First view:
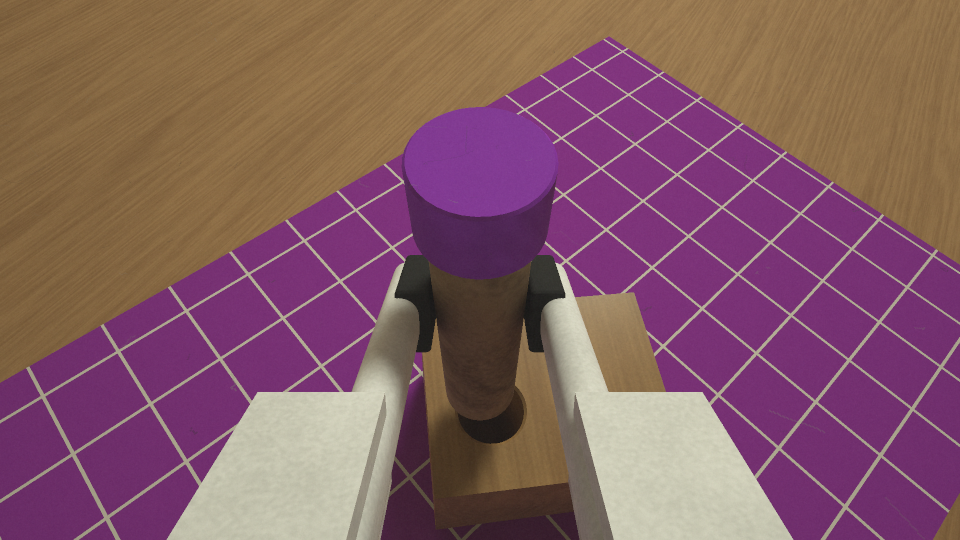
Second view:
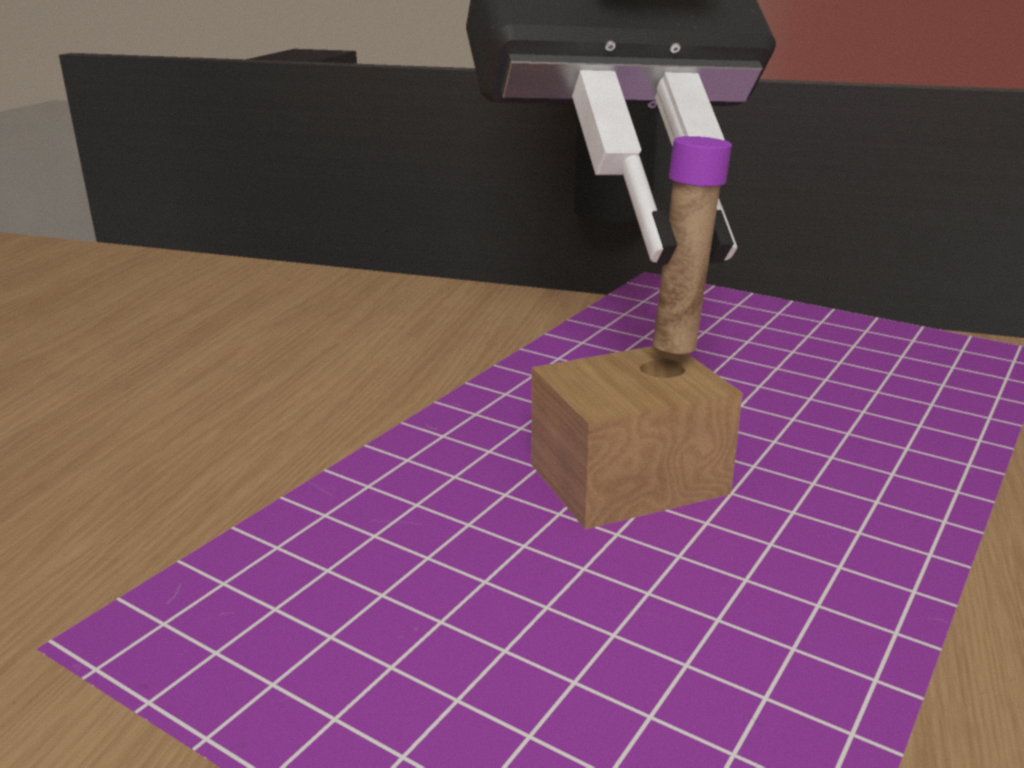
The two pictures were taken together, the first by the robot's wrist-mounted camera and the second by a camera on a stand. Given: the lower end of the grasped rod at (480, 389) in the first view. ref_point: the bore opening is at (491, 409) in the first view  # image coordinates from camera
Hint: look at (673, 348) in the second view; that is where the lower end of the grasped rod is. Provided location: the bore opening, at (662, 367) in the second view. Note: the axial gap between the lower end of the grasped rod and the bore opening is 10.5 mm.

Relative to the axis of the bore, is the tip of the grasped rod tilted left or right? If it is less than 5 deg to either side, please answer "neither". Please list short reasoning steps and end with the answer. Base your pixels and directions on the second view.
Tip at (673, 348)
50 mm back along its center line: (687, 246)
If it were straight, that would be at (681, 246)
The difference has a component of 6.4 px right
At about 2.25 px/mm, that's 6.4 / 2.25 = 2.8 mm
Its top leans asin(2.8 / 50) = 3° that way, so its tip points left
Answer: neither
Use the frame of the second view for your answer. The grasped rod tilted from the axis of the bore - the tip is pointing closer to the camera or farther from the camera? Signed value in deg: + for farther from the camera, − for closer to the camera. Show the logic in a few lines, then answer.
Tip at (673, 348)
50 mm back along its center line: (687, 246)
If it were straight, that would be at (681, 246)
The difference has a component of 0.6 px farther from the camera
At about 0.67 px/mm, that's 0.6 / 0.67 = 0.9 mm
Its top leans asin(0.9 / 50) = 1° that way, so its tip points closer to the camera
Answer: -1
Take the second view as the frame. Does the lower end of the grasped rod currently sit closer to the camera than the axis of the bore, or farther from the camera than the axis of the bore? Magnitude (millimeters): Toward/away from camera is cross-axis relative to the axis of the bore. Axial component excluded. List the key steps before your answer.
The second view: tip at (673, 348), bore at (662, 367)
The first view: tip at (480, 389), bore at (491, 409)
Let g be the gap along the axis, d the offset away from the second view's camera, and s the offset to the right in the second view
s ≈ 4.7 mm
In the second view it looks 9.4 mm out along the axis: 0.91 g + 0.41 d = 9.4
In the first view it looks 4.9 mm out along the axis: 0.34 g - 0.92 d + 0.2 s = 4.9
Solving: g = 10.5 mm, d = -0.4 mm
Answer: Closer, 0.4 mm
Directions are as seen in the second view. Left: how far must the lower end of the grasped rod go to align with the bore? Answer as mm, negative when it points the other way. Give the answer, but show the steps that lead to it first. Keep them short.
Tip at (673, 348), bore at (662, 367)
Gap along the axis ≈ 10.5 mm
Pushed straight in, it lands at (672, 368)
Its miss has a component of 10.0 px right
Scale that way ≈ 2.11 px/mm
Offset = 10.0 / 2.11 = 4.7 mm
Answer: 4.7
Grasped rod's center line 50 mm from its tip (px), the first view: (480, 306)
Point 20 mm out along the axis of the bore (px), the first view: (496, 385)
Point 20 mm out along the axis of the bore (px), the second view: (665, 329)
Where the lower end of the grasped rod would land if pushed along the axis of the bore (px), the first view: (478, 401)
